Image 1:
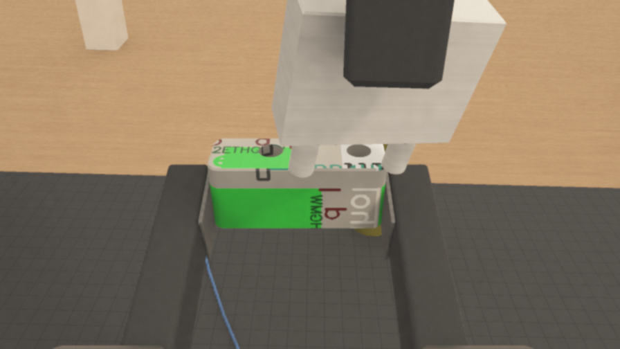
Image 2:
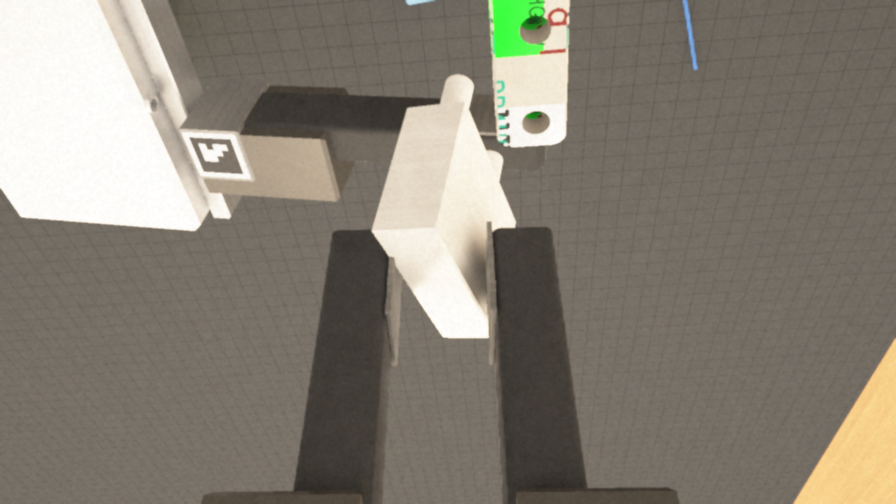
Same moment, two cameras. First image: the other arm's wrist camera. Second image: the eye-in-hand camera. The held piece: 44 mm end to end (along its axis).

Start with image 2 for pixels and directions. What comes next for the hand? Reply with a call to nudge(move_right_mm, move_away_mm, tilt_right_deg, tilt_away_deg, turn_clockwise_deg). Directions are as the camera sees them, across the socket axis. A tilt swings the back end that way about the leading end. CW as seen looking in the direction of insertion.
nudge(13.9, -7.3, 12, -9, 13)
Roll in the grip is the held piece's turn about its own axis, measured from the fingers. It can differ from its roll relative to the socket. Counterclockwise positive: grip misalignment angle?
+18°
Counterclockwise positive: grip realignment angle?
-18°
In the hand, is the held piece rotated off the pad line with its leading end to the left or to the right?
right
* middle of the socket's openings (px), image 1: [314, 150]
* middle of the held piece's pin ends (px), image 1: [347, 168]
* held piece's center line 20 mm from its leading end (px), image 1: [367, 103]
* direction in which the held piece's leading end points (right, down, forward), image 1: [-0.16, 0.69, 0.71]
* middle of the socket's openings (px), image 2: [535, 79]
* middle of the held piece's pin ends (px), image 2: [476, 122]
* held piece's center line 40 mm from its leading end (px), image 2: [443, 272]
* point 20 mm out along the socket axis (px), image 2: [543, 135]
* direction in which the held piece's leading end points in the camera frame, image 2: [0.18, -0.82, 0.54]
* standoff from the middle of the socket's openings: 3.3 mm
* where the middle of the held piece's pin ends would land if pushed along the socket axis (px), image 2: [475, 113]
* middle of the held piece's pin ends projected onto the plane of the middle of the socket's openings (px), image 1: [347, 179]
